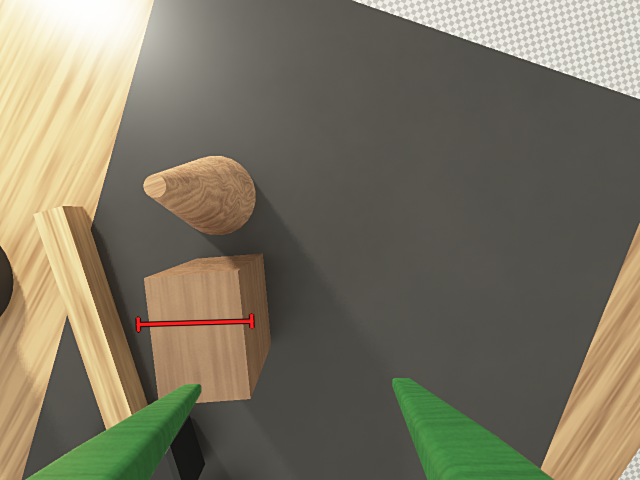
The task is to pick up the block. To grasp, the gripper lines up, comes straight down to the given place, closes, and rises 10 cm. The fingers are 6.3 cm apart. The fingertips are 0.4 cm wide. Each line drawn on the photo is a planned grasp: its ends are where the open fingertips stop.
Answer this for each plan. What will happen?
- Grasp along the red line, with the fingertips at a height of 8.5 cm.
The fingers miss it, and close on air.
